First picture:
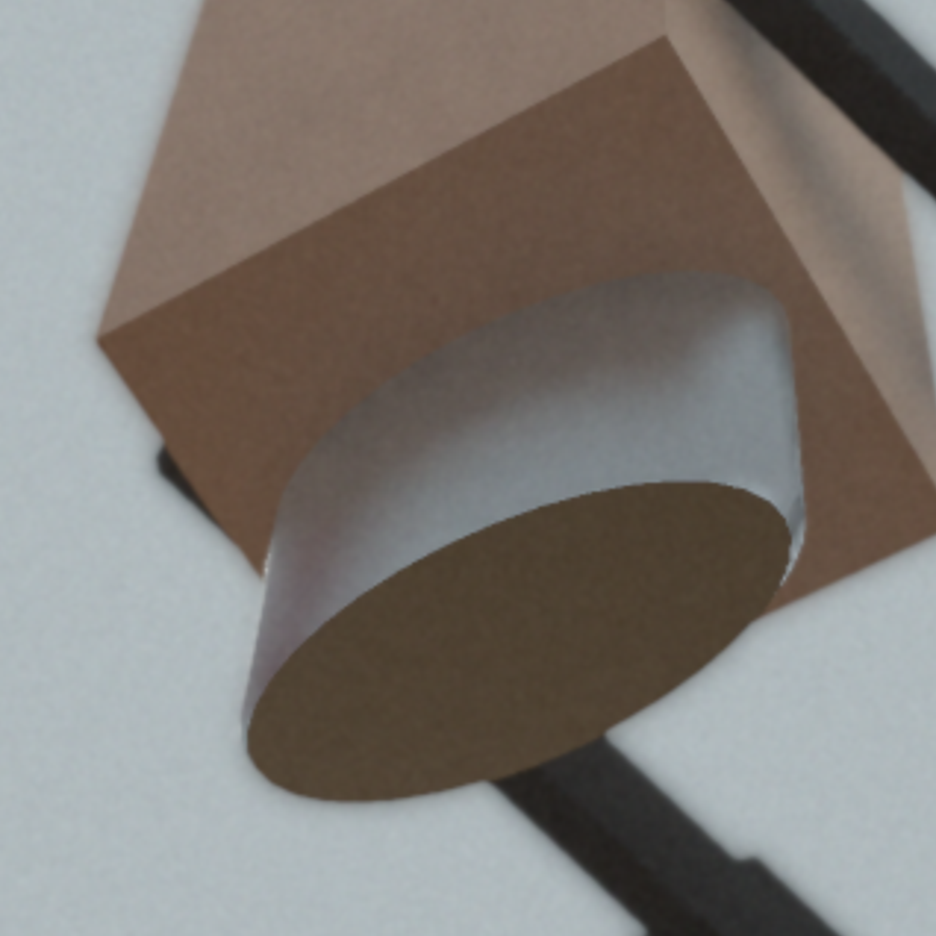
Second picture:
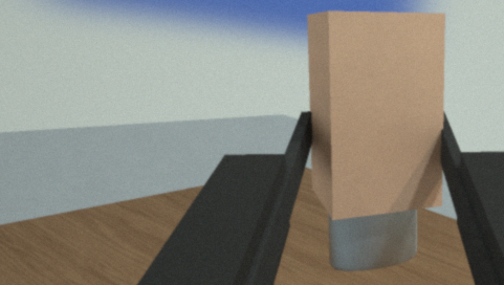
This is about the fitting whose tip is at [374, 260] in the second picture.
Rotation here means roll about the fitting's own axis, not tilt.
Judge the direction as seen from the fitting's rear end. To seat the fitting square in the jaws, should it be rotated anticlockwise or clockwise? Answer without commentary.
Clockwise

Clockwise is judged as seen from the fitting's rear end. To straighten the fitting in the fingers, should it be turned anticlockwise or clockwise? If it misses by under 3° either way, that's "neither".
Clockwise

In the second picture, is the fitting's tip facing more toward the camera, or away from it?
Away

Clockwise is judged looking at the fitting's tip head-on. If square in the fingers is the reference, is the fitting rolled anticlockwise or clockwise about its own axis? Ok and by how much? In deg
17° clockwise

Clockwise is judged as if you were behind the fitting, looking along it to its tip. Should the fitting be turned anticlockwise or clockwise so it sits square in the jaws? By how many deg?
17° clockwise
